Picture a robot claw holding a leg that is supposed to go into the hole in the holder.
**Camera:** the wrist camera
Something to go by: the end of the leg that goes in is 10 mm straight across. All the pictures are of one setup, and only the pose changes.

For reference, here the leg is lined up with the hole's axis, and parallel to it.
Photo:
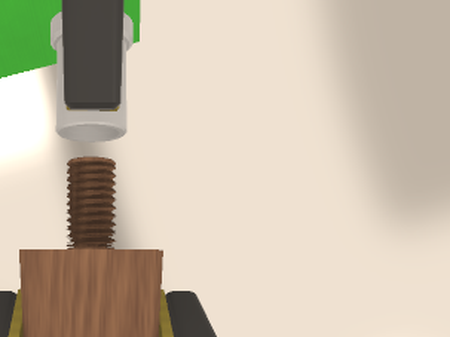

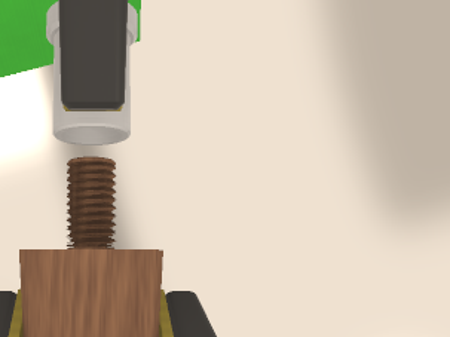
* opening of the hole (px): [91, 136]

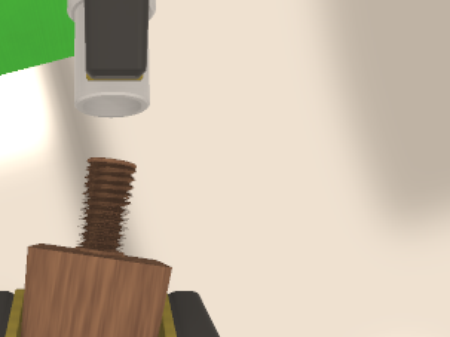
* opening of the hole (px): [111, 106]

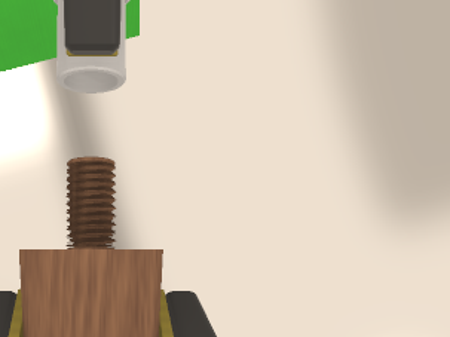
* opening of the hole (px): [91, 81]
